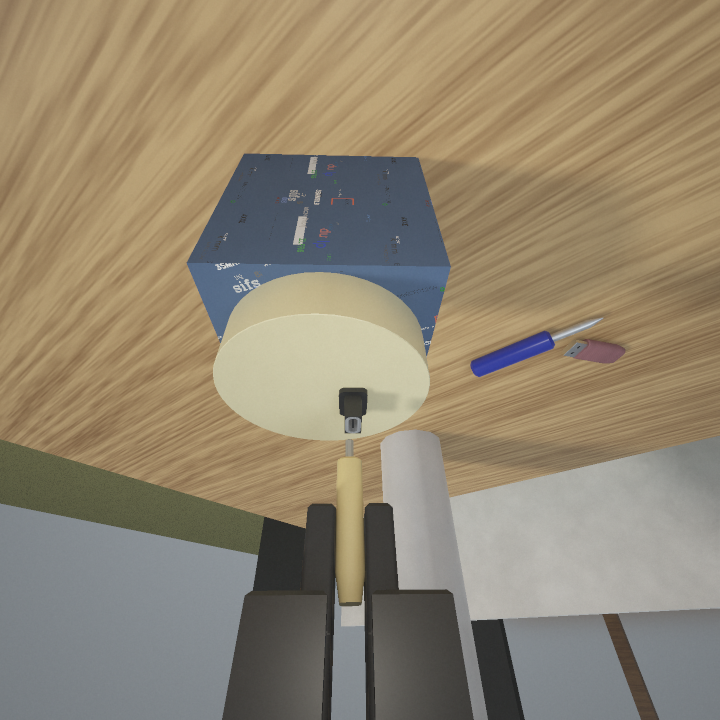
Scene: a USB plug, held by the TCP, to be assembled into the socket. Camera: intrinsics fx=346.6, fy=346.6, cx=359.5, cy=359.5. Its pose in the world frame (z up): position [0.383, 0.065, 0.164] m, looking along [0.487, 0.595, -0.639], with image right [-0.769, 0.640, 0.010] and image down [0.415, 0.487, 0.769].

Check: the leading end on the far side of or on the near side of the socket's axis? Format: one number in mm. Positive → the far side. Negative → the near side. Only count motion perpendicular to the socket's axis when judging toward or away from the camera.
0.1

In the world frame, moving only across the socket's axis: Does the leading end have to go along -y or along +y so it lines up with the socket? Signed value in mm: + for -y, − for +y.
-0.7

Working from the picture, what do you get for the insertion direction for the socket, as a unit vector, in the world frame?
[0.00, 0.00, -1.00]

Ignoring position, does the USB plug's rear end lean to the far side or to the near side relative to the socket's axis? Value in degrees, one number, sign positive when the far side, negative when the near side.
0

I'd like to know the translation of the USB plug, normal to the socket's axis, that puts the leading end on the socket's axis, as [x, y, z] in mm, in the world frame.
[-0.9, 0.7, 0.0]

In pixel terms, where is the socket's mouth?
[353, 425]

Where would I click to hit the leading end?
[349, 444]

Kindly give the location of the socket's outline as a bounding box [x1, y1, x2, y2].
[348, 418, 357, 431]

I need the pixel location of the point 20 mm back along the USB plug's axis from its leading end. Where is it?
[349, 511]

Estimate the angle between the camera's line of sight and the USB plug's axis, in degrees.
64

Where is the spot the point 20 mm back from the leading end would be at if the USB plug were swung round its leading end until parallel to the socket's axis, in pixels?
[348, 510]

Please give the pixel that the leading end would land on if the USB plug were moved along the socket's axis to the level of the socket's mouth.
[349, 425]
